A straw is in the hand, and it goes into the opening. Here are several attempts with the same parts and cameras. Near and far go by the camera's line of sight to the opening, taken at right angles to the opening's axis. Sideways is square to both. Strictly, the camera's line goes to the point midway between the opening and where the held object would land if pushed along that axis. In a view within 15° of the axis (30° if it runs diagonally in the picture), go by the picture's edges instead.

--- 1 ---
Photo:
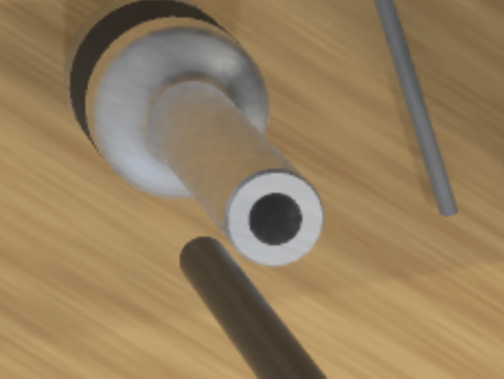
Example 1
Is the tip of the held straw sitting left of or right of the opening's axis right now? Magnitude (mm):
9 mm left
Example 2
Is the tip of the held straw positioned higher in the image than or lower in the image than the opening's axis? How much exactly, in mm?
4 mm lower
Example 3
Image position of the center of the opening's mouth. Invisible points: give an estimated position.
(275, 219)

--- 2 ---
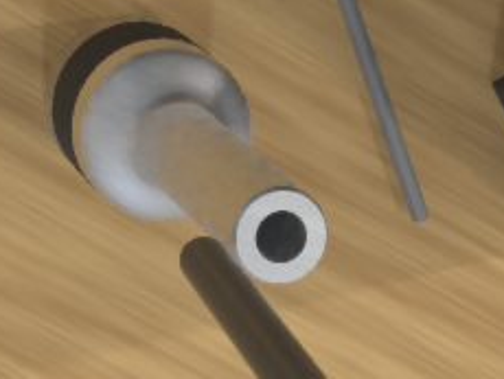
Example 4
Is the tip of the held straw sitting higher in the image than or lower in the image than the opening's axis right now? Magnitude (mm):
8 mm lower
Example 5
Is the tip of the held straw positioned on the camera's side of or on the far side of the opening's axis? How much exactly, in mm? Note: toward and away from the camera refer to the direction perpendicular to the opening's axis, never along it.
7 mm to the camera's side
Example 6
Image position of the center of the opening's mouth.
(281, 236)

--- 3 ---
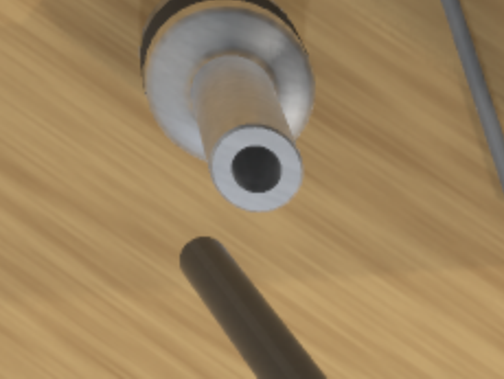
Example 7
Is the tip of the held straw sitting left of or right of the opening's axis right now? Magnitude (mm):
9 mm left
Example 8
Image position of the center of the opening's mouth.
(256, 169)

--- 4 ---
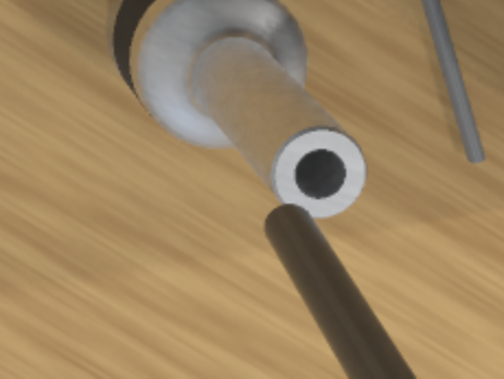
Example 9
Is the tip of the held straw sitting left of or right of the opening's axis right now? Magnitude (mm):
7 mm left
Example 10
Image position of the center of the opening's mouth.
(320, 174)
